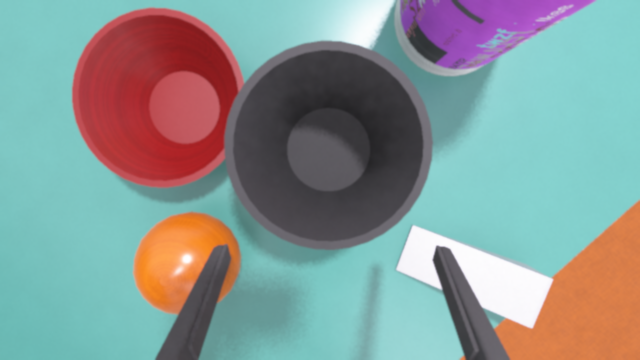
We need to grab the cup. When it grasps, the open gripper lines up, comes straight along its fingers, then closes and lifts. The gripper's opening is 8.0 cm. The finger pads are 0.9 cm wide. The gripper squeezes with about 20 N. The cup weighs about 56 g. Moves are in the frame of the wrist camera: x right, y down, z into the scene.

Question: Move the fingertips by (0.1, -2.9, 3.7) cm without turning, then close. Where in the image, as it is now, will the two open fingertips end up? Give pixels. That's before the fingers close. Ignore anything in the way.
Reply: (252, 178) and (410, 178)

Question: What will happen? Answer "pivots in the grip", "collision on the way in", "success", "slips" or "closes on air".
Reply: success
